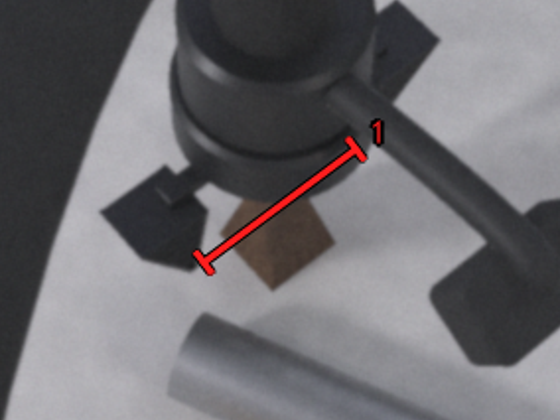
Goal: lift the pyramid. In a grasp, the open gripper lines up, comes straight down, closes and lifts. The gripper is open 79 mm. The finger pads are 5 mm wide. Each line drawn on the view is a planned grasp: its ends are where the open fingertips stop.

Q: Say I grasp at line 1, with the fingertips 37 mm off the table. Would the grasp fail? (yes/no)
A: no
